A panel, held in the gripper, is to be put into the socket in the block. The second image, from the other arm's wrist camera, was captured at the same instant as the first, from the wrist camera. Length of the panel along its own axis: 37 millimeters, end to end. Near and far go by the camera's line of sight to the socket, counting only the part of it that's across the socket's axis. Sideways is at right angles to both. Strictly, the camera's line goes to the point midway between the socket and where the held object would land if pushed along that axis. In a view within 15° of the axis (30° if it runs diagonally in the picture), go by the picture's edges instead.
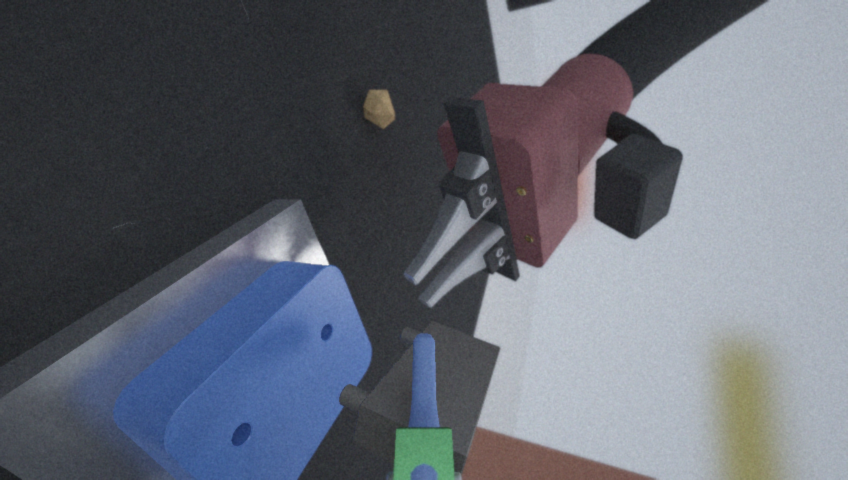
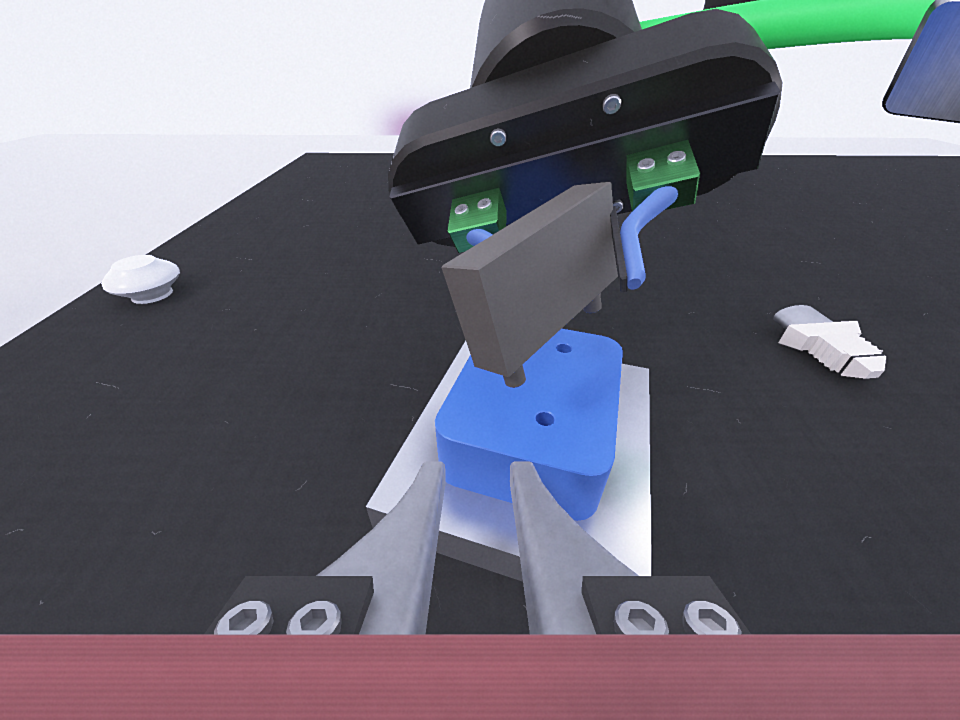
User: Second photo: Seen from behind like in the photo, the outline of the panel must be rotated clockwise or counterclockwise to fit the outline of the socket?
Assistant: counterclockwise

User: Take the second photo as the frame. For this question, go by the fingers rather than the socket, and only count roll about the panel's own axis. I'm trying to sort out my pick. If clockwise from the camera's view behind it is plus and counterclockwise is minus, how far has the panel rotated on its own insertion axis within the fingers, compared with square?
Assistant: 32°

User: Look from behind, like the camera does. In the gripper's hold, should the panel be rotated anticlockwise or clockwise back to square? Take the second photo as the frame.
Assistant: It should be rotated anticlockwise by 32 degrees.

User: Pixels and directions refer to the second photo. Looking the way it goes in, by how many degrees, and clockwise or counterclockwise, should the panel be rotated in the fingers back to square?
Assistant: It should be rotated 32° counterclockwise back to square.

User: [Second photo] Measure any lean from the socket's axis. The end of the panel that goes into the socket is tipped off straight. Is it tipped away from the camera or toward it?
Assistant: toward

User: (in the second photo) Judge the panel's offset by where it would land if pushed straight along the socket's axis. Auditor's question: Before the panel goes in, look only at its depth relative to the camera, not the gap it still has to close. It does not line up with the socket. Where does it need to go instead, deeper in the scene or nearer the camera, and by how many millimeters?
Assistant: Deeper in the scene, 14.8 mm

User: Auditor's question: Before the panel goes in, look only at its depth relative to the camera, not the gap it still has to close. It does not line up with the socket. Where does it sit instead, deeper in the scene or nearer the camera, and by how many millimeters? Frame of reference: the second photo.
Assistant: Nearer the camera, 14.8 mm

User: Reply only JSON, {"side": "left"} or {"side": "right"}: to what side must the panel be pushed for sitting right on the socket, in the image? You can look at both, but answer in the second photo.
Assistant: {"side": "right"}

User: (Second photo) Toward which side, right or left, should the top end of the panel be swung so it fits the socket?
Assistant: right

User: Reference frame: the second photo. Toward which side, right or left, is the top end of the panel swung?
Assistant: left

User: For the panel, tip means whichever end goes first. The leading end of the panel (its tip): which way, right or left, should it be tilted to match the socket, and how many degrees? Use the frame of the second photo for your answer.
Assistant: Left, 16°
